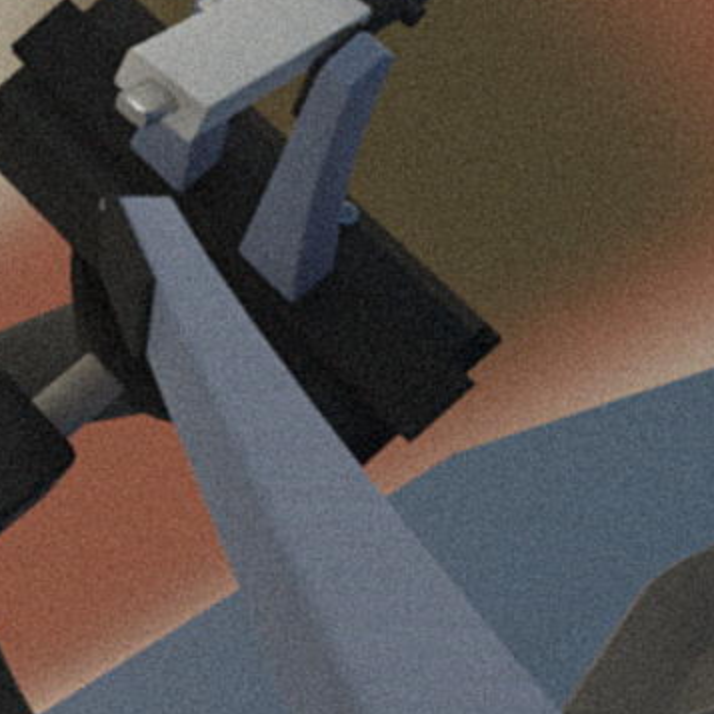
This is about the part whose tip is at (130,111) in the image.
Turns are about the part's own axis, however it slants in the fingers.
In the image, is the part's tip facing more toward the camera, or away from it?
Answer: Toward

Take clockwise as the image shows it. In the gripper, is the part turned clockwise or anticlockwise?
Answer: Anticlockwise

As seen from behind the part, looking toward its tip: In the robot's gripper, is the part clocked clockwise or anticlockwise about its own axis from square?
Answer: Clockwise
